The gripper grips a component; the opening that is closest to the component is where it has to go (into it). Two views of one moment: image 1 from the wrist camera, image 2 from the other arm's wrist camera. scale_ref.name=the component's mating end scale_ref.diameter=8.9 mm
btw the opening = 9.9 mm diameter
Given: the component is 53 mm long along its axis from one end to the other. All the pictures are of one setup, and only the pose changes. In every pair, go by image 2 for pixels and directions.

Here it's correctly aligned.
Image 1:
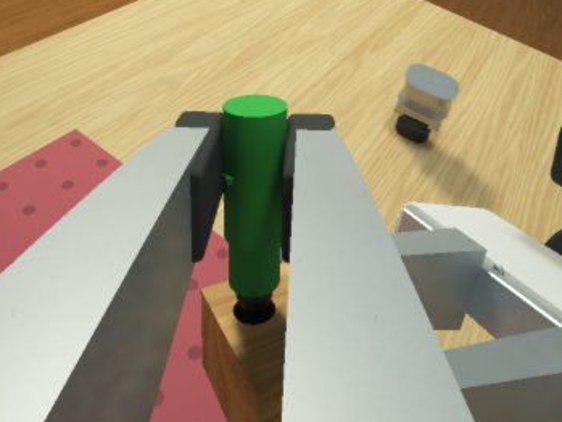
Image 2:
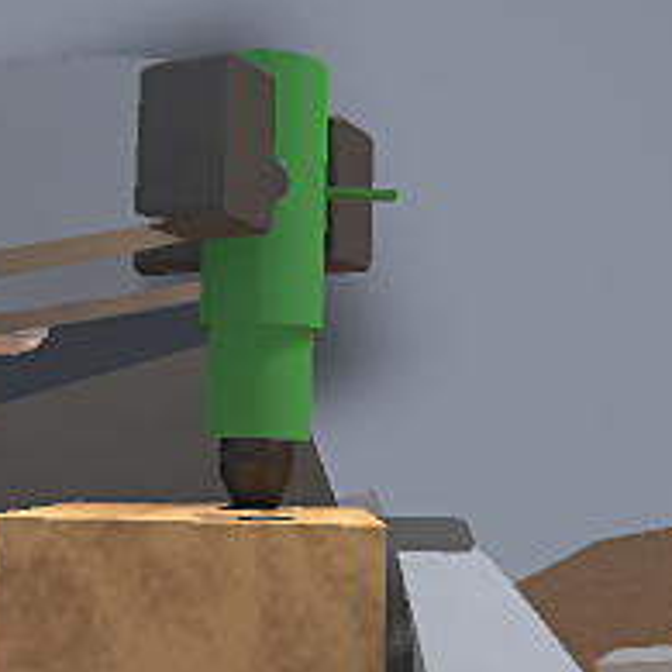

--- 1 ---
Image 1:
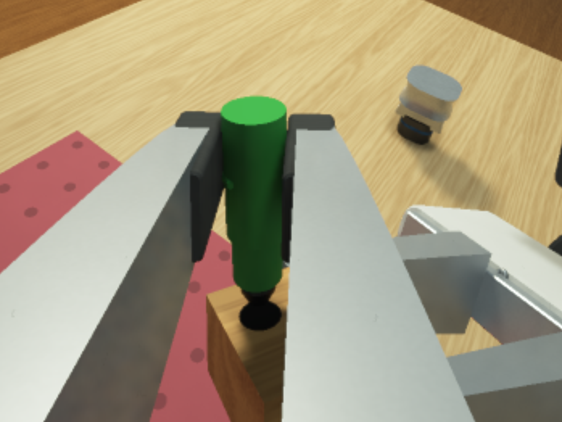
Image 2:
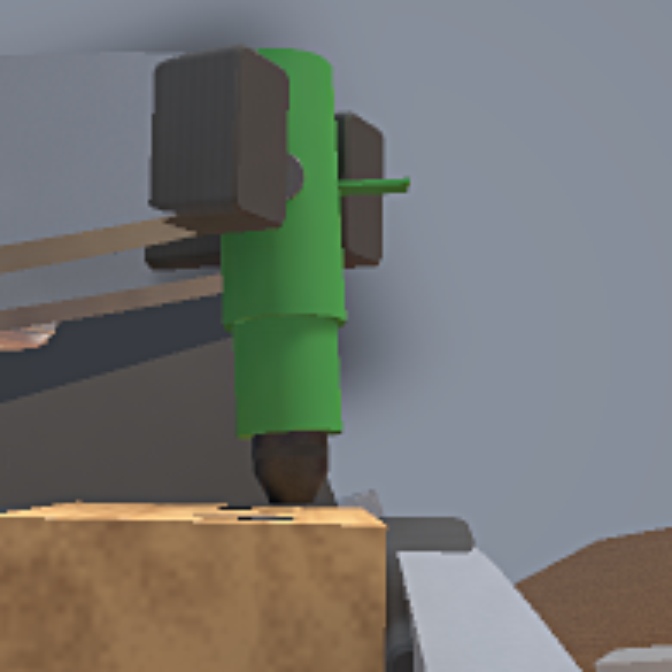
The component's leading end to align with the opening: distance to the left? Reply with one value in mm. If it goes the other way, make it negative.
+4.3

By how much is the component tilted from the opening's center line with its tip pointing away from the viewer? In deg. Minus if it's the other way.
-4
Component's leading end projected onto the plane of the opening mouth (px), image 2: (292, 510)

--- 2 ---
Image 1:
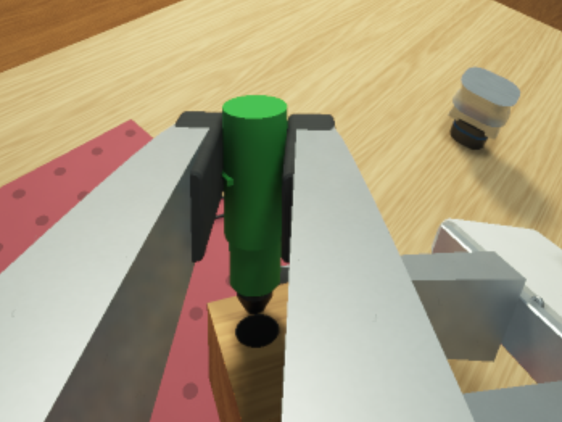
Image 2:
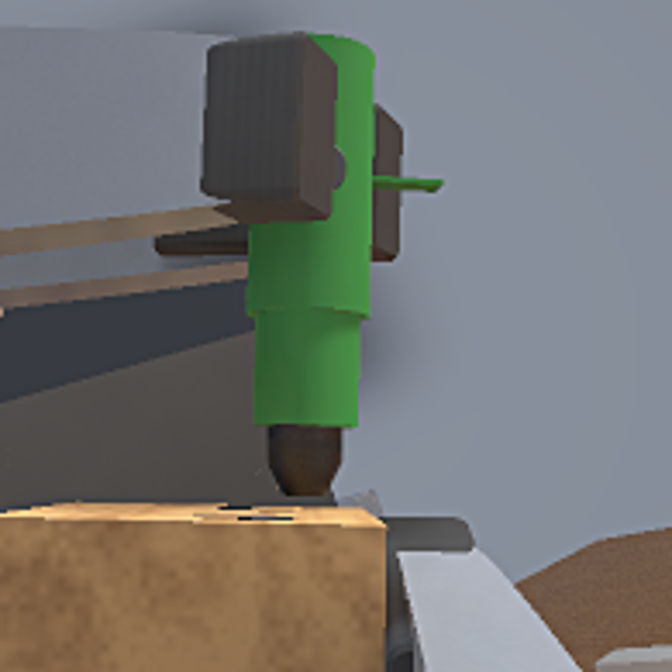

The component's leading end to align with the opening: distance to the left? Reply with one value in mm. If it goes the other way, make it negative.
+5.5

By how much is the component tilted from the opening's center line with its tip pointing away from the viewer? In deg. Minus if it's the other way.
0
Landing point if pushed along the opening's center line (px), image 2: (303, 510)

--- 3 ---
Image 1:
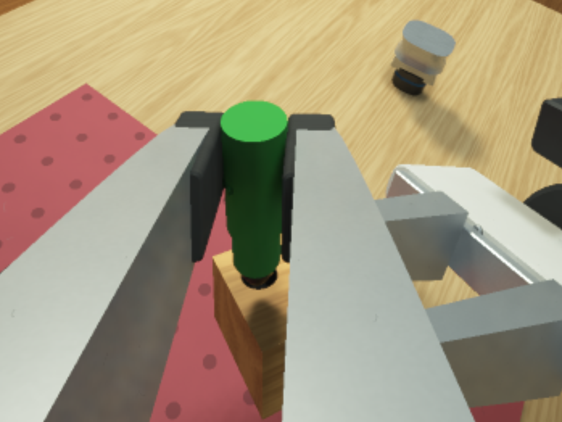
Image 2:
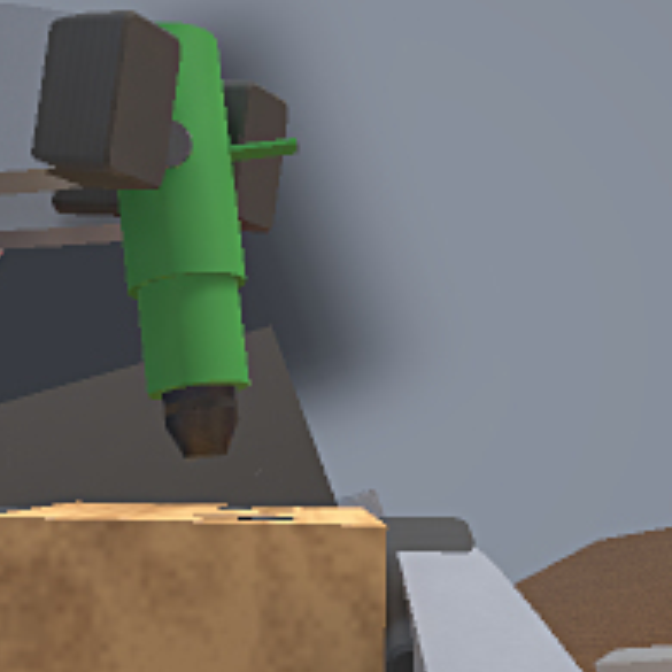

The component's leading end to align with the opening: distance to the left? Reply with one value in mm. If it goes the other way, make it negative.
-6.0

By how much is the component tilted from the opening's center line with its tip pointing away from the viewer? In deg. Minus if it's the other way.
-5
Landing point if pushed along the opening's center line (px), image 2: (204, 506)

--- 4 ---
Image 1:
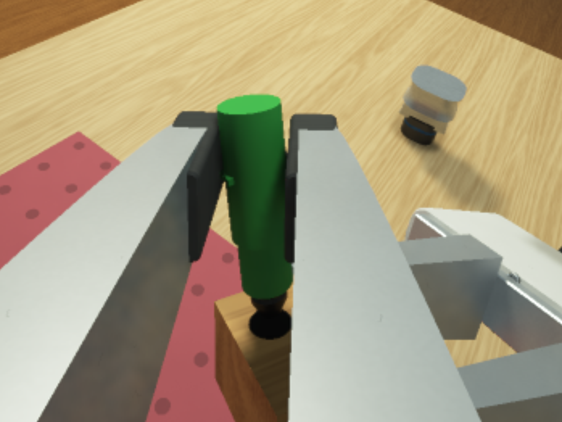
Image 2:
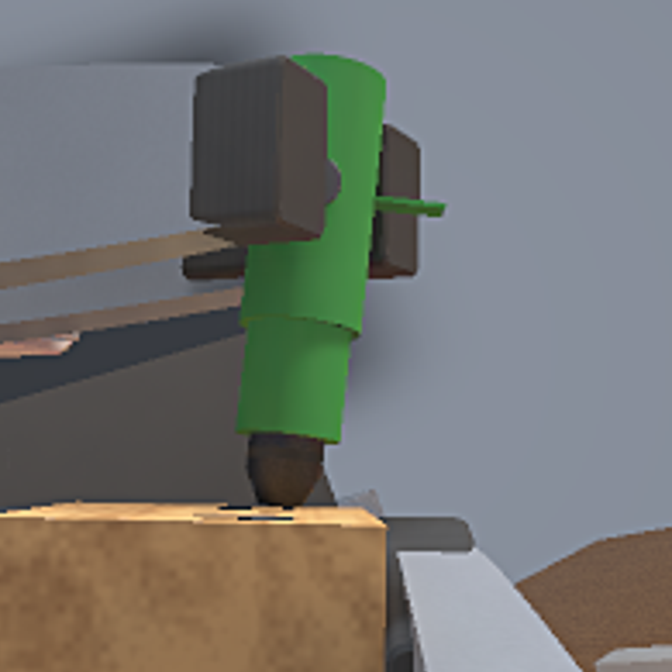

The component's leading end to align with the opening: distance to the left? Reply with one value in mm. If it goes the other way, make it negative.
+2.7

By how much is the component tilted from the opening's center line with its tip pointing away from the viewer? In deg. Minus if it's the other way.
-4
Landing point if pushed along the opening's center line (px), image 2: (279, 510)
